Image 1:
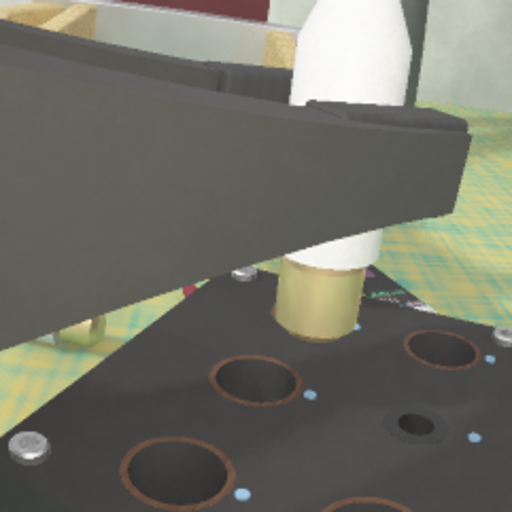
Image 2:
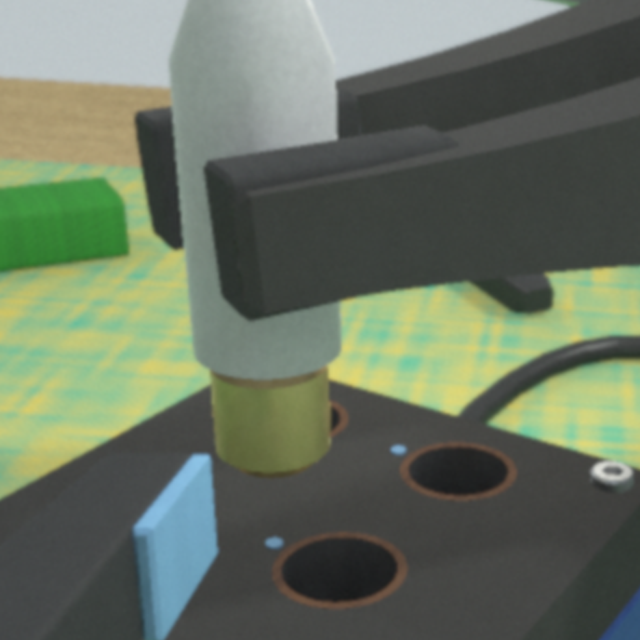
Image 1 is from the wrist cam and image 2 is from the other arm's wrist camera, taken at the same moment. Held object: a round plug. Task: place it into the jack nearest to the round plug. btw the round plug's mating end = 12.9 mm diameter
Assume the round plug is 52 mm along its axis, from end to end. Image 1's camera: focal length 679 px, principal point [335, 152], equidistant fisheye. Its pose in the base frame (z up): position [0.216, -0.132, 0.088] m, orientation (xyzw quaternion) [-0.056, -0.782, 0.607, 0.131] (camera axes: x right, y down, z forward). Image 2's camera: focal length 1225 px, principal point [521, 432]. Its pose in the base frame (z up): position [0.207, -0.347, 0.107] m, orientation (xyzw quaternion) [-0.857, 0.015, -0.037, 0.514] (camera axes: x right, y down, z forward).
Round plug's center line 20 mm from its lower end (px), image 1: [331, 210]
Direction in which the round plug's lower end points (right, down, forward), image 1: [-0.14, 0.96, 0.23]
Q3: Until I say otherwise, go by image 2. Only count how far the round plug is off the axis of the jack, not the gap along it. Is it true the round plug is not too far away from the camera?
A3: No
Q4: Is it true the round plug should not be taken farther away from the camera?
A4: Yes
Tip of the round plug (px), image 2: [274, 458]
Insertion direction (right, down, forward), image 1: [-0.14, 0.96, 0.23]
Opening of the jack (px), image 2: [340, 568]
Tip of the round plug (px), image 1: [313, 328]
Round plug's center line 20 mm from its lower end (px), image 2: [265, 296]
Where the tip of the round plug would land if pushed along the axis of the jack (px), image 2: [279, 549]
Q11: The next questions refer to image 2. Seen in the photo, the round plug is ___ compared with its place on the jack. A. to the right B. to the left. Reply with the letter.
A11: B
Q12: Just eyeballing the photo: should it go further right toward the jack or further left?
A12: It should go further right.
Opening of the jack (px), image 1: [256, 379]
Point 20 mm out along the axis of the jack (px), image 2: [336, 417]
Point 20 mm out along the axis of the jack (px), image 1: [267, 273]
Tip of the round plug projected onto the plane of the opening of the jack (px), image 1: [304, 392]
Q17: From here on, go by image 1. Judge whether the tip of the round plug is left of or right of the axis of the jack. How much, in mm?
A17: 8.2 mm right
